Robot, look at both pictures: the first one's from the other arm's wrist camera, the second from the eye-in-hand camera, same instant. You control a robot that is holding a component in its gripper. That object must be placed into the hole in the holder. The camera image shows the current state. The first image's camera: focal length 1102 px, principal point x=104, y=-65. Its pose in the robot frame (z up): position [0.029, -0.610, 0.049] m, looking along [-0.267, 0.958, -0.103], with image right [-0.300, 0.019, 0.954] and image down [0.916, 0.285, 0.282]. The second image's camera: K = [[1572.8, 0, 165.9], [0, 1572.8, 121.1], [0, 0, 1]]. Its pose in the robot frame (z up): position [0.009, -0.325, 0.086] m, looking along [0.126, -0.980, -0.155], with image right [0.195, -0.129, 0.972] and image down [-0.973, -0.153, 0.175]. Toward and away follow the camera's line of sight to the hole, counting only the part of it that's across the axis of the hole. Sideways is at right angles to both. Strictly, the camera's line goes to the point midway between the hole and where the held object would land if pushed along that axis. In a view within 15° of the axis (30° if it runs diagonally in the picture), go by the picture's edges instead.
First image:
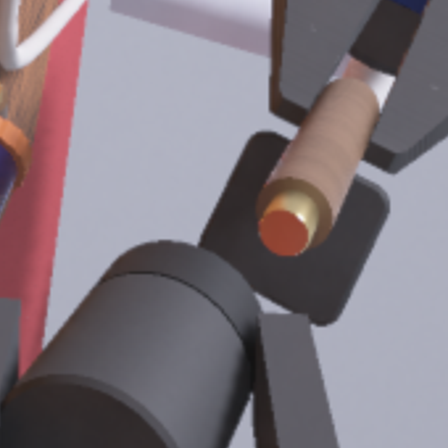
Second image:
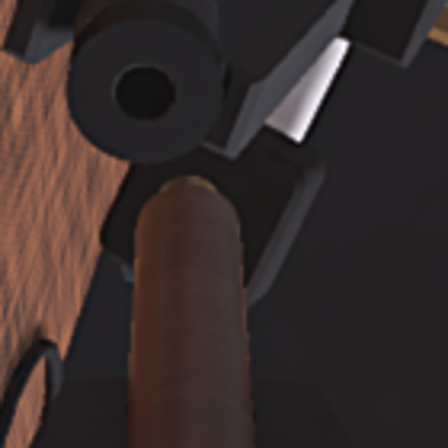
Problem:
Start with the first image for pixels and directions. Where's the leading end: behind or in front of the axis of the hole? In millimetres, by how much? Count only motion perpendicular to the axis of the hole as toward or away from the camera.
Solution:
0 mm

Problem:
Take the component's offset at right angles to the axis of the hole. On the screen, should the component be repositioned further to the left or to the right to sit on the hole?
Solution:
It should be repositioned further to the left.

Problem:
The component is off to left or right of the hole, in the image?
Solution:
Right
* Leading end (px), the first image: x=284, y=232
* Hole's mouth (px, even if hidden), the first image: x=180, y=324
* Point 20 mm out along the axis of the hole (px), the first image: x=234, y=235
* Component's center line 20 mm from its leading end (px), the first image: x=316, y=169
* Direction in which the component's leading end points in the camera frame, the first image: [-0.37, 0.19, -0.91]
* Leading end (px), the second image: x=187, y=202
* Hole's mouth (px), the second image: x=144, y=93
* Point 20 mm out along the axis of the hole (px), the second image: x=140, y=174
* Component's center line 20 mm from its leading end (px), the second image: x=189, y=313
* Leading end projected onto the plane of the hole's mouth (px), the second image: x=186, y=90
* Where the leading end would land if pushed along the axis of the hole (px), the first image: x=222, y=353

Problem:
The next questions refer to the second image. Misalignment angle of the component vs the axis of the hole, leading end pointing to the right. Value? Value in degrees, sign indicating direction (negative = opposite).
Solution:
0
